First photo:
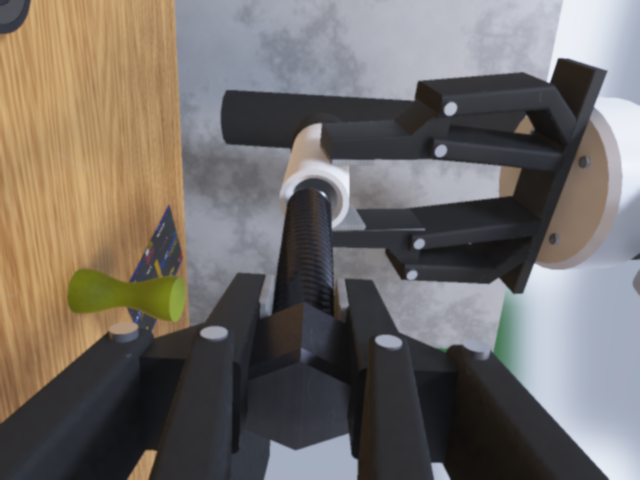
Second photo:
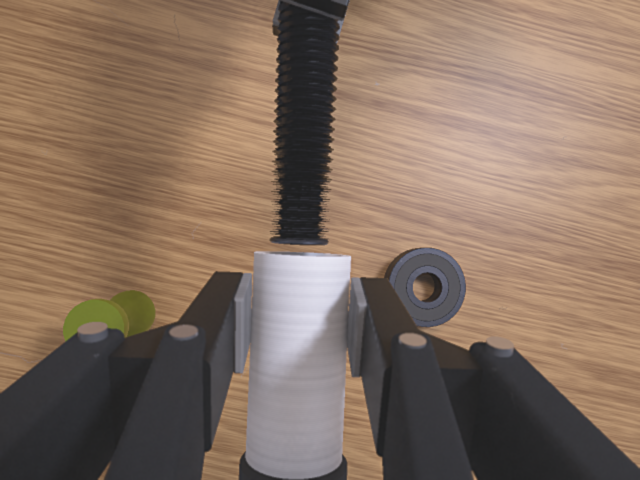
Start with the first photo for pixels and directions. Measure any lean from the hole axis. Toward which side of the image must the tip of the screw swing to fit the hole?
Right

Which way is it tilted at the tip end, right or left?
left

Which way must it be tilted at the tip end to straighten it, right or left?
right

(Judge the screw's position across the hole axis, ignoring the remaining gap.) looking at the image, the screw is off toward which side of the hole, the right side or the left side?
the left side

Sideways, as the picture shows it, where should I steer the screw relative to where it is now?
Further right

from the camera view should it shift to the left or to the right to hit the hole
to the right

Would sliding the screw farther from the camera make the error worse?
Yes
